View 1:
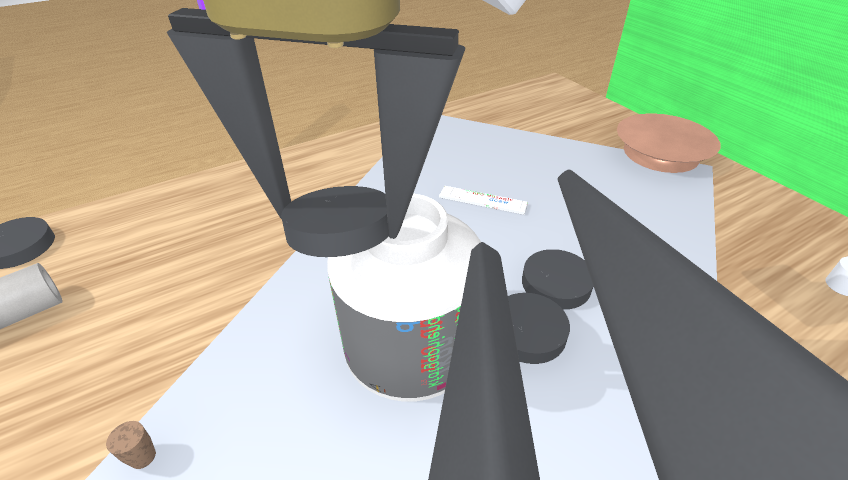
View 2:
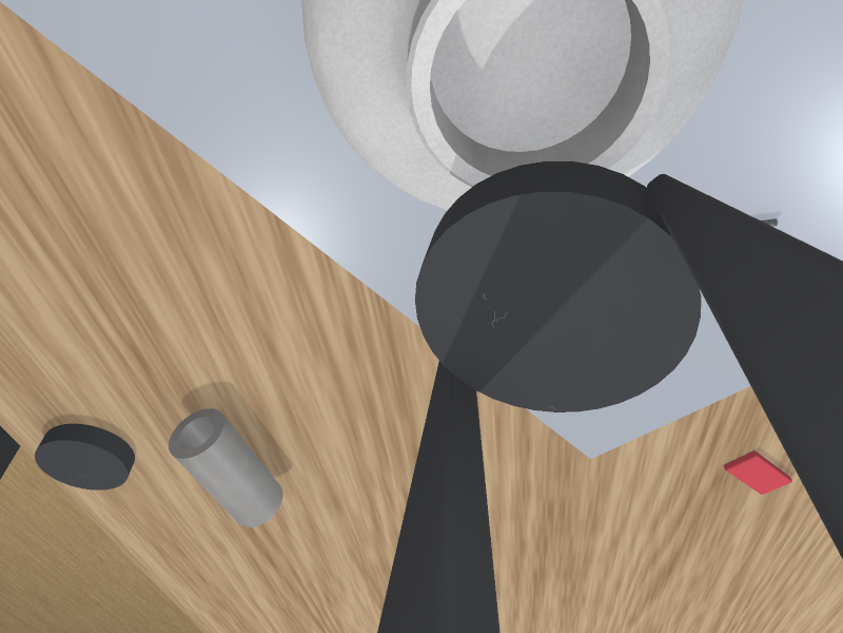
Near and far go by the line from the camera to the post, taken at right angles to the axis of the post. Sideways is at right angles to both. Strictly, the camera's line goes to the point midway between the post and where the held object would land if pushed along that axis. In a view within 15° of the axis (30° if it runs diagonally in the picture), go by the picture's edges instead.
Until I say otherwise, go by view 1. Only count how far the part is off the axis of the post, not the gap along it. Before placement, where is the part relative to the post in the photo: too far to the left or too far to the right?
It's too far to the left.
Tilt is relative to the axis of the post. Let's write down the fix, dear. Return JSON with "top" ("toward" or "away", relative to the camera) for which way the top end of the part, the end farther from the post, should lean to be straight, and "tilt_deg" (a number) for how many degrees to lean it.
{"top": "toward", "tilt_deg": 12}
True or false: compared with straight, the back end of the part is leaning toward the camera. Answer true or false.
false
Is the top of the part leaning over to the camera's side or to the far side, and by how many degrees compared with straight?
To the far side, 12 degrees.
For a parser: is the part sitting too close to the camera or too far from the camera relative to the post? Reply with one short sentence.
It is too close to the camera.
